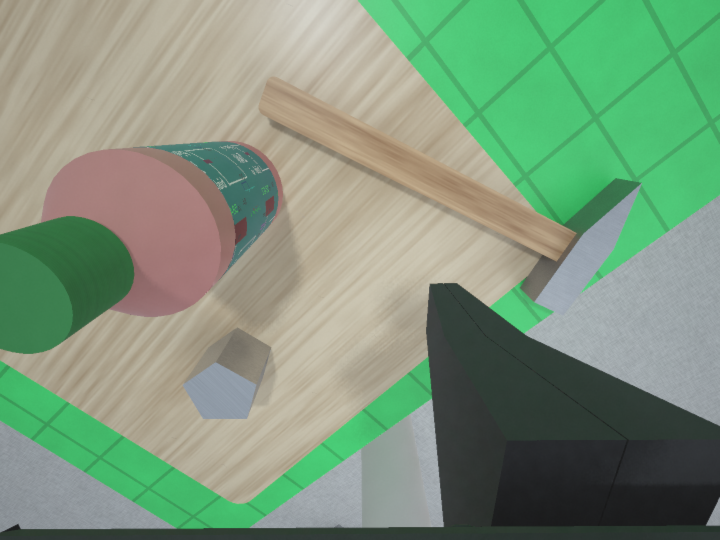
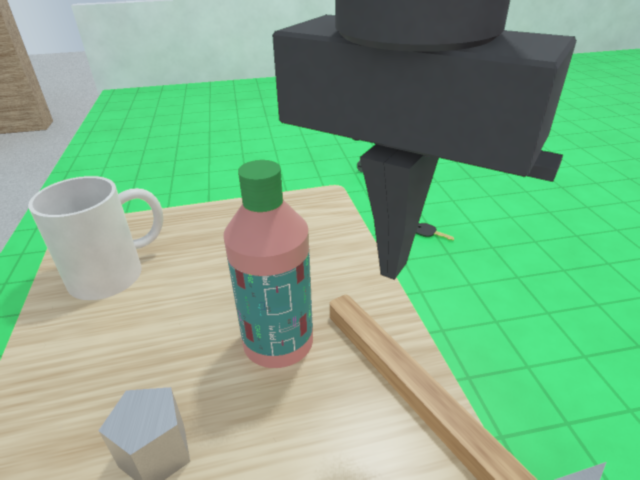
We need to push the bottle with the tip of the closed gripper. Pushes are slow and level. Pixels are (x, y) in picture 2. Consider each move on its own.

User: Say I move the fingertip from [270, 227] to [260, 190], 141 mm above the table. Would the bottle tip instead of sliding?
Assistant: Yes

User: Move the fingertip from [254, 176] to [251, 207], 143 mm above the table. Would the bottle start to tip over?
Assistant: Yes.
